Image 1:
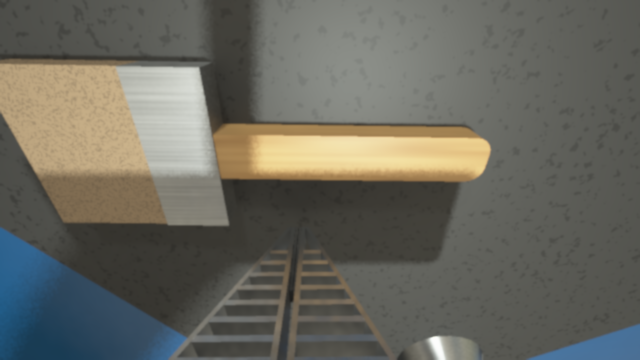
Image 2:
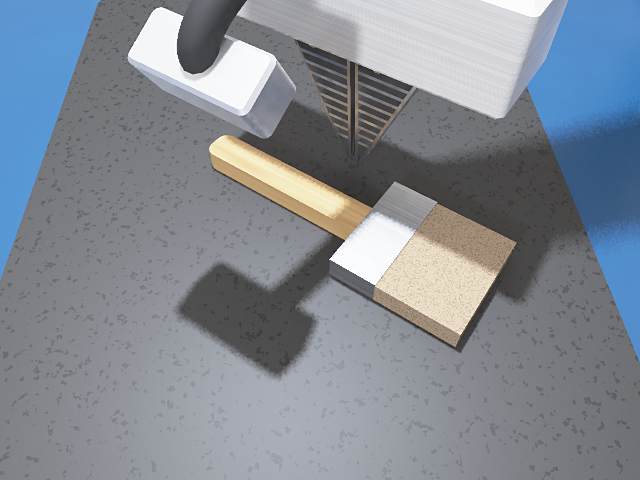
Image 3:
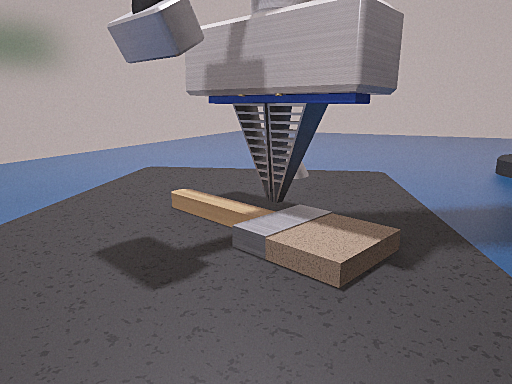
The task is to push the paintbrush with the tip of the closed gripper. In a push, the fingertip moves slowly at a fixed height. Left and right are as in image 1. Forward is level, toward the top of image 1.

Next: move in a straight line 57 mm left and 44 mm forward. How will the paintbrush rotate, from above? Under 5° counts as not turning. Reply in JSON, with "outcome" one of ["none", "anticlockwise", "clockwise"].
{"outcome": "clockwise"}

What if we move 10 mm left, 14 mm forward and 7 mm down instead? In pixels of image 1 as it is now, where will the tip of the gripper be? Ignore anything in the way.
(276, 198)

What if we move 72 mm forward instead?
(290, 63)
